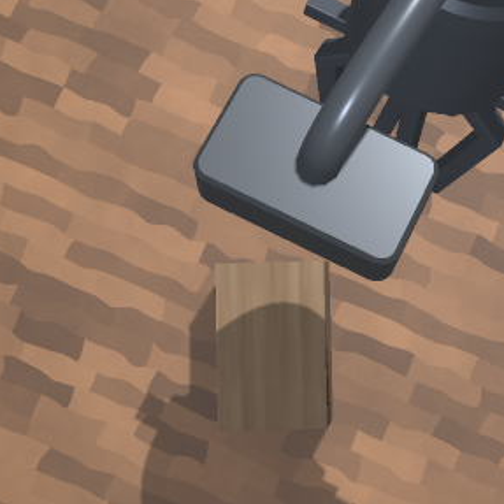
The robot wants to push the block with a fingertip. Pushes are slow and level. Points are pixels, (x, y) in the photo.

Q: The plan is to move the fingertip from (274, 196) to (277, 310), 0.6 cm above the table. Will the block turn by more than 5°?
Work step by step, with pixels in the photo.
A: In the photo, it goes mostly down.
The center of mass is at (275, 343). Projected to the push's height, it's at (279, 341).
The push's line passes through the center of mass.
Pushing down, through the center of mass, slides it with almost no turn.
Answer: No
